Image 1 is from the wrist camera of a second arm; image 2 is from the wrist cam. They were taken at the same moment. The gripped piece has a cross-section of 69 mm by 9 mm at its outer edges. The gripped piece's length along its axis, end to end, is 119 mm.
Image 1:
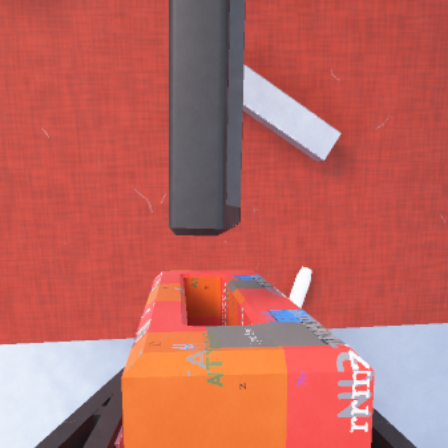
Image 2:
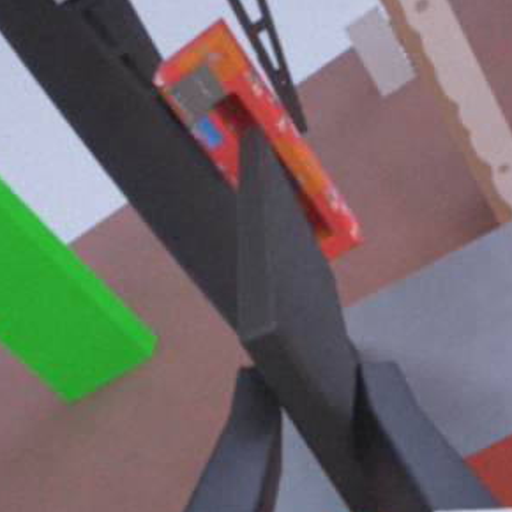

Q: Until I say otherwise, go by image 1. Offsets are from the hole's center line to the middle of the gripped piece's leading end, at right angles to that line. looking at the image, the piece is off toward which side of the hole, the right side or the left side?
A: the right side

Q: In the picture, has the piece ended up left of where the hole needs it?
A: No

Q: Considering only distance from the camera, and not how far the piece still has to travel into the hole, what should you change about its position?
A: Move it closer to the camera

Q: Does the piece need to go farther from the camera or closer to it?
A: Closer to the camera, by 8 mm.

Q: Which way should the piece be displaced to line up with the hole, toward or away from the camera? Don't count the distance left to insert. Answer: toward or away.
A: toward
